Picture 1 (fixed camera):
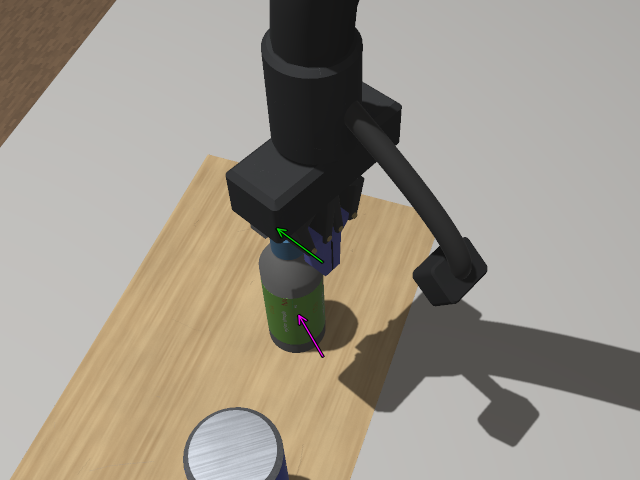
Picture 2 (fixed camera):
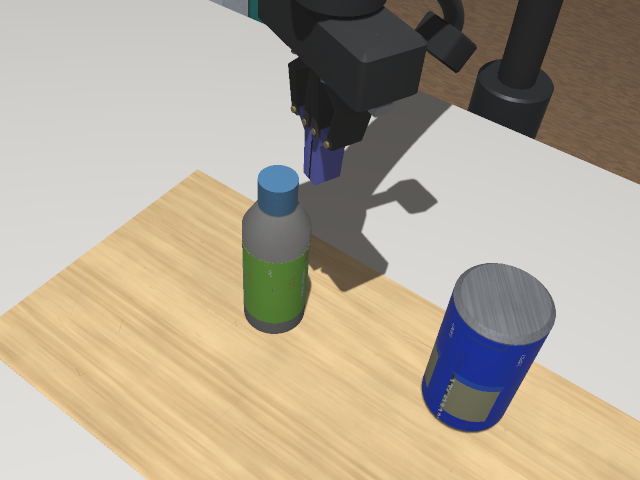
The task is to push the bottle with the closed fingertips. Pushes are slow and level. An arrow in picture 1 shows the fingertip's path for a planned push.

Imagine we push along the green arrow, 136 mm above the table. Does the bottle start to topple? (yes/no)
yes

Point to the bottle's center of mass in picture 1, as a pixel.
[293, 289]
